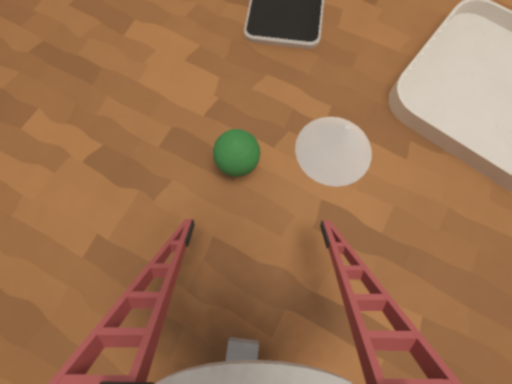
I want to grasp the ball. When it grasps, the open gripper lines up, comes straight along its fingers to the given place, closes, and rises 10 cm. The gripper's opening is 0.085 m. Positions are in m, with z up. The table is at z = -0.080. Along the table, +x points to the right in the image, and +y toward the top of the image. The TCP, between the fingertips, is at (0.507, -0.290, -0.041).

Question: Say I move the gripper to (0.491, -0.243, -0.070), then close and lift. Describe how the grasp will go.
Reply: It slips out as the fingers close.

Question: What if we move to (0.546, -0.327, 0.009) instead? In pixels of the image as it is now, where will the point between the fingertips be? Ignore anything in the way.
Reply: (341, 283)

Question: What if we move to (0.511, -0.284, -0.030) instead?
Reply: (263, 211)

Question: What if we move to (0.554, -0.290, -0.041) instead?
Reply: (327, 222)

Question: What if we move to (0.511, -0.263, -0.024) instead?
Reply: (263, 176)

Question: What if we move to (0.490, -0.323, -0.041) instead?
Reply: (230, 273)
